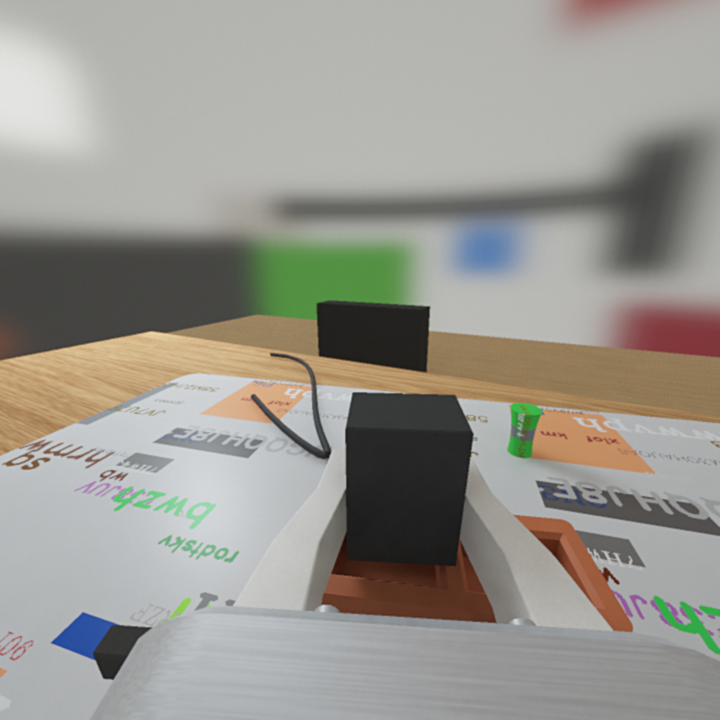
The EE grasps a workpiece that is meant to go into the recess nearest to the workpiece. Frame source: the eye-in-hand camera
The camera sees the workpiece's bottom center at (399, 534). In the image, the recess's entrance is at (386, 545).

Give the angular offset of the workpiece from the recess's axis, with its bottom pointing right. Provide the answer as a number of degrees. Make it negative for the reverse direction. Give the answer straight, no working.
-1
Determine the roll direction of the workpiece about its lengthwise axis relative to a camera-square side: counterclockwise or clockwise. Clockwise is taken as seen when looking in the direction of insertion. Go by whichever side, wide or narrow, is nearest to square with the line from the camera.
counterclockwise
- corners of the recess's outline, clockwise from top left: (343, 514), (436, 524), (442, 583), (329, 569)
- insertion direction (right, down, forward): [0.01, 0.96, 0.29]
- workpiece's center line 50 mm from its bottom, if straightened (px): (403, 409)
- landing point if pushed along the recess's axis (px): (398, 541)
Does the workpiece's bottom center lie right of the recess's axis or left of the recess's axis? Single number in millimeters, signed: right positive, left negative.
4.3
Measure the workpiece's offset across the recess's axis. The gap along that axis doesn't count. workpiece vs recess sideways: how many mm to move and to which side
4.3 mm, left
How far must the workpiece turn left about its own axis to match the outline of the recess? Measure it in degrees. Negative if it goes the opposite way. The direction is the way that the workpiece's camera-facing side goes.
5
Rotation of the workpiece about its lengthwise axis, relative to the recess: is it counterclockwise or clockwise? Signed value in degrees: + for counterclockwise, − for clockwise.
5
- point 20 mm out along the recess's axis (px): (387, 499)
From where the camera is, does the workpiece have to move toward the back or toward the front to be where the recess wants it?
front
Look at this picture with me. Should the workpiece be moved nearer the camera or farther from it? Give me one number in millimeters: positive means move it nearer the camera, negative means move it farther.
+1.9 mm
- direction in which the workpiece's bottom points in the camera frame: [0.00, 0.94, 0.34]
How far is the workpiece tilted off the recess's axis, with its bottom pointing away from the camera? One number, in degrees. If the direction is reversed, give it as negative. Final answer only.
3
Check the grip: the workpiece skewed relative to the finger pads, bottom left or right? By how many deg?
0 deg
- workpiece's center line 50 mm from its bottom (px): (405, 413)
